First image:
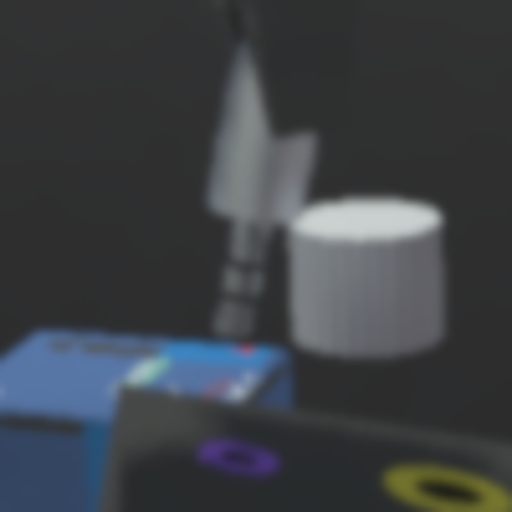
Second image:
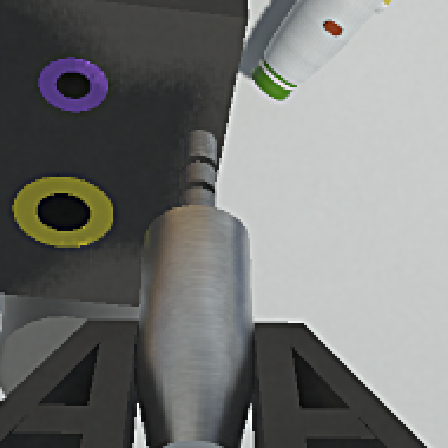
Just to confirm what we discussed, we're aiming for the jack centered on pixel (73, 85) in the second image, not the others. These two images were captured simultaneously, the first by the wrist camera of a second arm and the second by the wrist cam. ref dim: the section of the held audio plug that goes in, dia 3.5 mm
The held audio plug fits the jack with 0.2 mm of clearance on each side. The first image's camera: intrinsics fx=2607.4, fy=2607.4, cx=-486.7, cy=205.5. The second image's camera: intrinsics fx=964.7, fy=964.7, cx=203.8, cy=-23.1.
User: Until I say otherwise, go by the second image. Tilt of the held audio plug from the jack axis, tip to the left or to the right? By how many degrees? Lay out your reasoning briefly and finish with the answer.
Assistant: Tip at [198, 139]
30 mm back along its center line: [194, 398]
If it were straight, that would be at [194, 398]
The difference has a component of 0.0 px to the left
At about 12.53 px/mm, that's 0.0 / 12.53 = 0.0 mm
Its tail end leans asin(0.0 / 30) = 0° that way
Answer: 0°
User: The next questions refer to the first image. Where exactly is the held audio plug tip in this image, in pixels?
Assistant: [231, 335]
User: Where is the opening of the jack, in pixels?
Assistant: [238, 457]
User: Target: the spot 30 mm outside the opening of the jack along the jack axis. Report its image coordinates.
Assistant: [291, 174]
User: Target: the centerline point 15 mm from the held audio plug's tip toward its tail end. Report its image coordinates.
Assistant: [256, 200]
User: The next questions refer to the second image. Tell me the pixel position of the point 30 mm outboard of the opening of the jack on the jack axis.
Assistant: [31, 307]
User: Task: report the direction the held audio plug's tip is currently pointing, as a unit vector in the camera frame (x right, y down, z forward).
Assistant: [0.01, -0.55, 0.84]
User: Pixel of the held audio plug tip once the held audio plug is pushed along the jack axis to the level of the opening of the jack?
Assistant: [199, 88]
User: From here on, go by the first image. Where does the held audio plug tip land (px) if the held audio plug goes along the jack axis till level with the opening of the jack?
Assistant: [218, 409]
